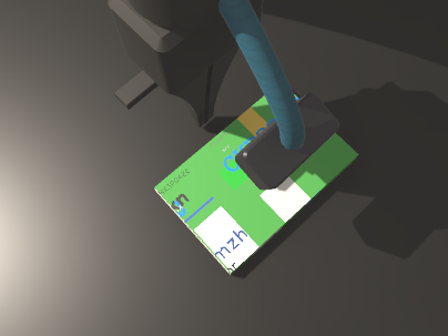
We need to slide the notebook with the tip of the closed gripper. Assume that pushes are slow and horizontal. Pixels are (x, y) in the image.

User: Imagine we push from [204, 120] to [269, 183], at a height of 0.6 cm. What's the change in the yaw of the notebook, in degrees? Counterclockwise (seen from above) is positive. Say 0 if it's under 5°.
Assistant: 0
